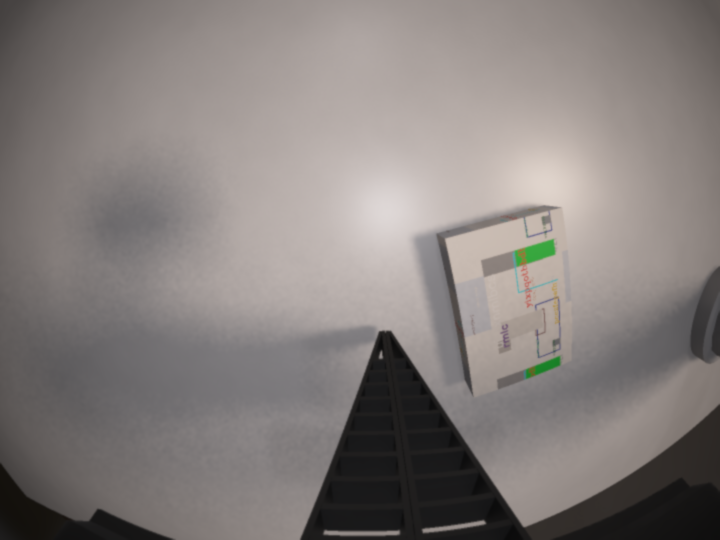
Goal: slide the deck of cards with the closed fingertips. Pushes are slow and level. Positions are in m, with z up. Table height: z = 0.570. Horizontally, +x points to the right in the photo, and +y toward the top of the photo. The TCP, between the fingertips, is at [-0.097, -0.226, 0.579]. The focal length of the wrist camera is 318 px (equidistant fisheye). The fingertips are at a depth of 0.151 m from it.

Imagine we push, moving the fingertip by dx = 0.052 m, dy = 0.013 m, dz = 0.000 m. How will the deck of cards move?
It slides along with almost no turn.

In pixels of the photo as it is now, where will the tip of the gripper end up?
[489, 312]

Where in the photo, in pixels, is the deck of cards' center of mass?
[513, 303]

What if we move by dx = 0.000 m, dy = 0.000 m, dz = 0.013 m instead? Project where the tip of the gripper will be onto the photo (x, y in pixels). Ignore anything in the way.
[386, 352]
